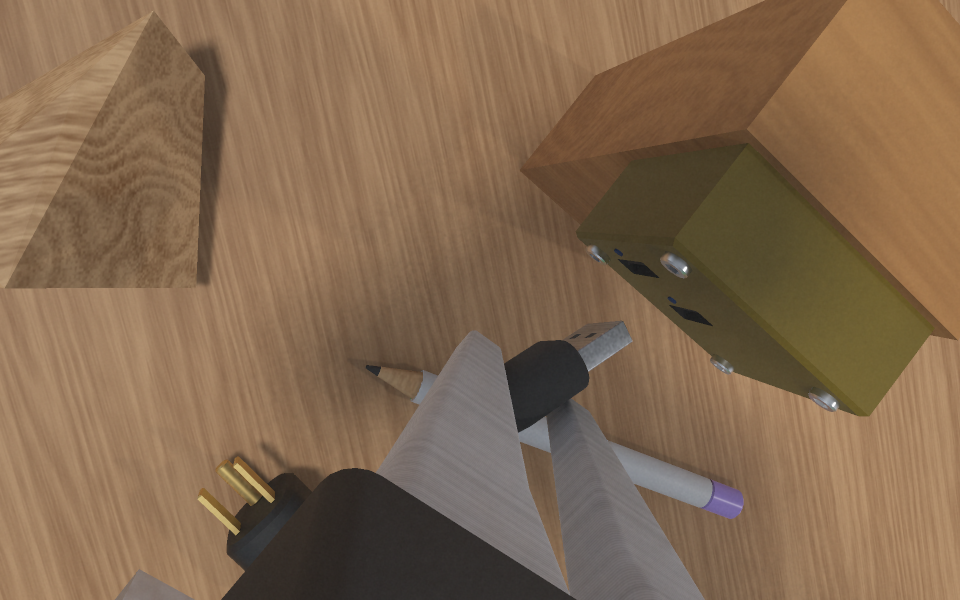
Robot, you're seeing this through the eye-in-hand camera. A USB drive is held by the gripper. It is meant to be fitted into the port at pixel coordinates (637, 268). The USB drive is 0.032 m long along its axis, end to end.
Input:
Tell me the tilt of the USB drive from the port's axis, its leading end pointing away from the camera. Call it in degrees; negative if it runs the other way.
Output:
25
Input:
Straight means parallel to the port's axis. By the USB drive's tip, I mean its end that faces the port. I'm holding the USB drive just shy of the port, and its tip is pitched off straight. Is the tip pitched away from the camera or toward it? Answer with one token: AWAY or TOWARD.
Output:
AWAY
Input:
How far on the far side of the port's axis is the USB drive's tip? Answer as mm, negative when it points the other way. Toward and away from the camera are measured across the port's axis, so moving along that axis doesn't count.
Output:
-7.6
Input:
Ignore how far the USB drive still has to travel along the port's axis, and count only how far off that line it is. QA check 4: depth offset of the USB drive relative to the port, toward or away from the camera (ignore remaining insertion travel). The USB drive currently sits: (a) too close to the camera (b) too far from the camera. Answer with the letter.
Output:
a
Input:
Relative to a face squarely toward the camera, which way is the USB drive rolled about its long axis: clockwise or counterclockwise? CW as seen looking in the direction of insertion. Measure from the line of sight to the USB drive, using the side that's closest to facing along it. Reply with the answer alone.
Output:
clockwise
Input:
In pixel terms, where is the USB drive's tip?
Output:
[609, 332]
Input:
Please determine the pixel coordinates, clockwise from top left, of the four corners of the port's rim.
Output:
[616, 258], [642, 262], [660, 278], [633, 273]
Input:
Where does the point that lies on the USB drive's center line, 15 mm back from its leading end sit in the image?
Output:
[551, 371]
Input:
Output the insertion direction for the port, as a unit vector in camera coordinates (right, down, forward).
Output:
[0.62, -0.78, 0.07]
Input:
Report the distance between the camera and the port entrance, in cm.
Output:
16.7 cm
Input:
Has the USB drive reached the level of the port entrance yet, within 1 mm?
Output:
no
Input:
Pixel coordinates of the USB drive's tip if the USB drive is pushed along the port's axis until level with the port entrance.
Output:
[656, 271]
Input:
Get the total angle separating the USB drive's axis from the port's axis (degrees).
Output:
29
